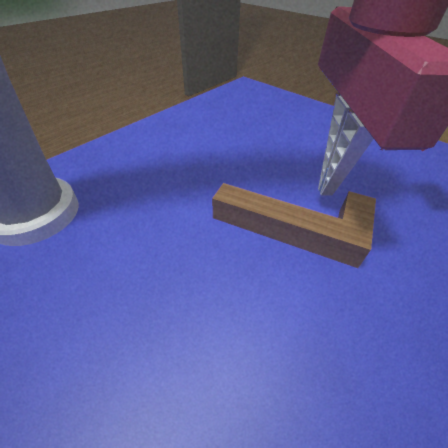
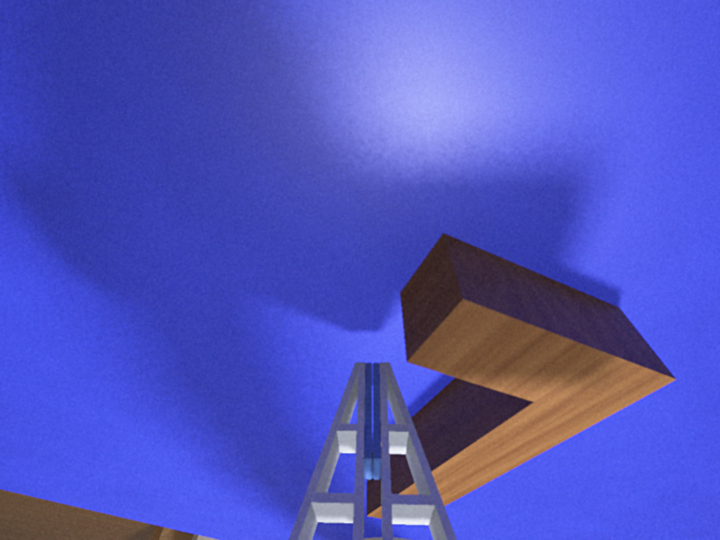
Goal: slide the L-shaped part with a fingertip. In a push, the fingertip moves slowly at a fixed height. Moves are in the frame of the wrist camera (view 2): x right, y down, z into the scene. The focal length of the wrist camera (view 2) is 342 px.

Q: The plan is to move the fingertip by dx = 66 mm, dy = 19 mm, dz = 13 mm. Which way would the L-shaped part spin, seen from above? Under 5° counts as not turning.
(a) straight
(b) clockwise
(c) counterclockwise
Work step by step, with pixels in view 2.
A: The push goes from [372, 373] to [542, 413].
In view 2, it goes mostly right.
The center of mass is at [471, 412]. Projected to the push's height, it's at [474, 423].
The push's line passes above the center of mass.
Pushing right, above the center of mass, turns it clockwise.
Answer: b

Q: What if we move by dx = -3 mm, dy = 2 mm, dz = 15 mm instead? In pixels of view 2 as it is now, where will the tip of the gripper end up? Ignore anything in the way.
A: [363, 365]
